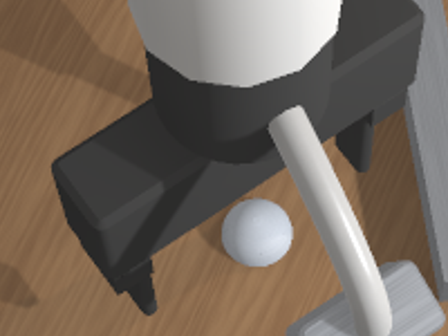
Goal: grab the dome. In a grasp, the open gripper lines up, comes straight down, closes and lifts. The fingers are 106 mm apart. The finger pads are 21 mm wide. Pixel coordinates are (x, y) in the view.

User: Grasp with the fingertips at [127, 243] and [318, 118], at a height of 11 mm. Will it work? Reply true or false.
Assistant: false
